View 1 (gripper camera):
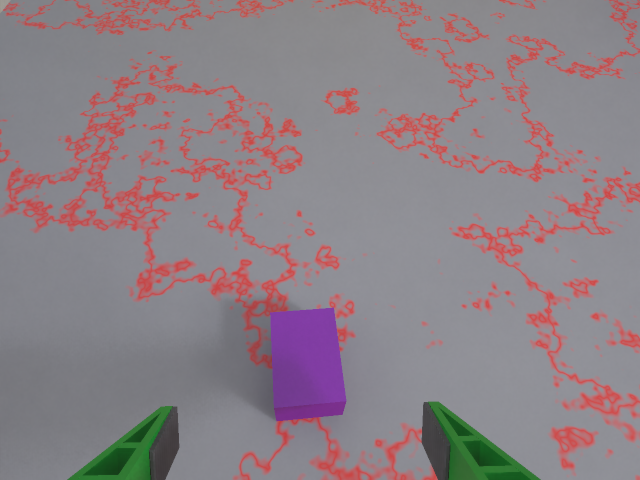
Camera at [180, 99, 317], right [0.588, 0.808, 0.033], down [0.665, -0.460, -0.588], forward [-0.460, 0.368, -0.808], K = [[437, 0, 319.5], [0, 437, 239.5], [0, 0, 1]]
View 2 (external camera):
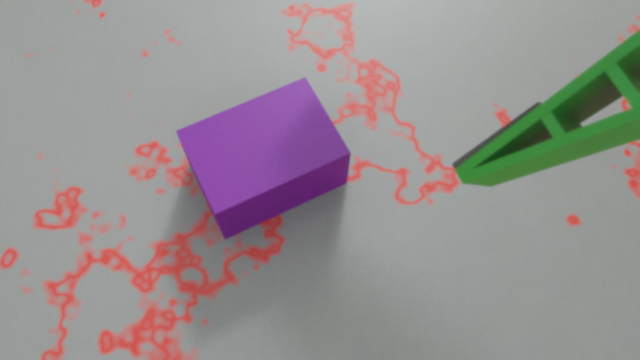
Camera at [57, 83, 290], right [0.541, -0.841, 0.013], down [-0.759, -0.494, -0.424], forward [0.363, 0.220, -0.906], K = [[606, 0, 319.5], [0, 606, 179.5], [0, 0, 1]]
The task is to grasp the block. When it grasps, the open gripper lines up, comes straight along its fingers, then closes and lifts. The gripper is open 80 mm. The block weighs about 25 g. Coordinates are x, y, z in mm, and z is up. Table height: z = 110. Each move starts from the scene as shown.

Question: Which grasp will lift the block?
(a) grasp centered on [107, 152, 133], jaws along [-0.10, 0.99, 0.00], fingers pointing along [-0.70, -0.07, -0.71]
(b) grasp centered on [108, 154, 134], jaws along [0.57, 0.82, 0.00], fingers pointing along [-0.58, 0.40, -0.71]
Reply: (b)
